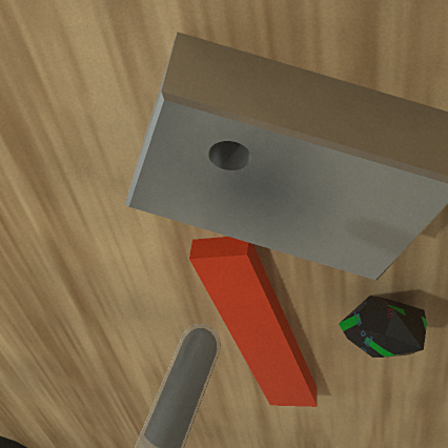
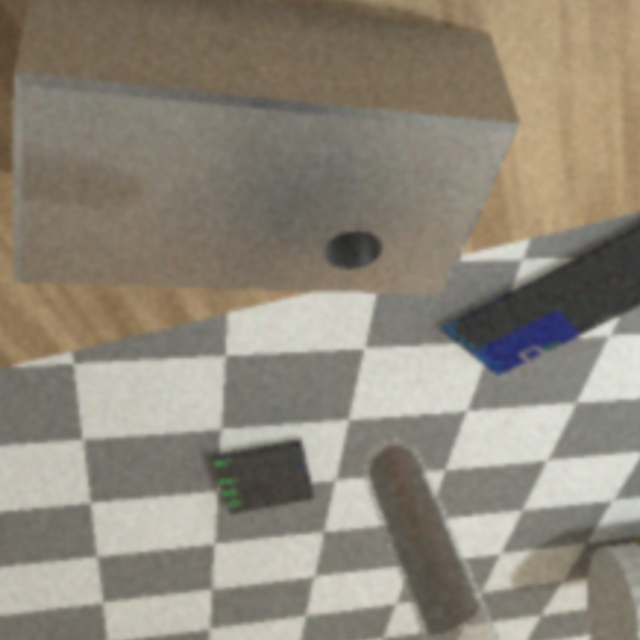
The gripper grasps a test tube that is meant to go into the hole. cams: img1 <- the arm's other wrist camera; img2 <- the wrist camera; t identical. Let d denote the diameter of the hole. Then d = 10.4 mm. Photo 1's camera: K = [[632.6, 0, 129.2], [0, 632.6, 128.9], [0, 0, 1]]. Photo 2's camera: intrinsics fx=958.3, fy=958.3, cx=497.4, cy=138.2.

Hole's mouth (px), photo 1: [229, 156]
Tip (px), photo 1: [207, 328]
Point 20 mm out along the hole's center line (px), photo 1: [220, 219]
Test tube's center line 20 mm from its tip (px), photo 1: [171, 416]
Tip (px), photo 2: [383, 445]
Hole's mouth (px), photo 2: [353, 250]
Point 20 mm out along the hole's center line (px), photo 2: [366, 345]
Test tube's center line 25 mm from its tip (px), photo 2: [453, 619]
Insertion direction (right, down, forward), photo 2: [-0.21, -0.69, 0.69]
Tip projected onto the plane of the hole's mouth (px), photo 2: [352, 218]
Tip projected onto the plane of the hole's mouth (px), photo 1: [227, 179]

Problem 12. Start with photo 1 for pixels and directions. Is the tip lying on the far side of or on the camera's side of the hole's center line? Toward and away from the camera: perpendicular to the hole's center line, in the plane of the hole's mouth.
Far side

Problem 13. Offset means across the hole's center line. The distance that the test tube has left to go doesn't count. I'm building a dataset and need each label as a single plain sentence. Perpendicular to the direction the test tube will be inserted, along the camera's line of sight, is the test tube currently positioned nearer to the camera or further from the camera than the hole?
It is positioned further from the camera.

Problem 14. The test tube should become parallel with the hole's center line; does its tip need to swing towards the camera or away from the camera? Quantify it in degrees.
0°

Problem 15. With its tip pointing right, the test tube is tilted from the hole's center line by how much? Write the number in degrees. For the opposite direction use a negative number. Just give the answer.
13

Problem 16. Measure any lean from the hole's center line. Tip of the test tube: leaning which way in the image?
Right

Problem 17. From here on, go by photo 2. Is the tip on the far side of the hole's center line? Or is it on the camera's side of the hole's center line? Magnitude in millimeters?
Camera's side, 8.5 mm

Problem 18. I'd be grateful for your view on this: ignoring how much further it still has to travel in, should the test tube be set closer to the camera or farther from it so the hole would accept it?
farther
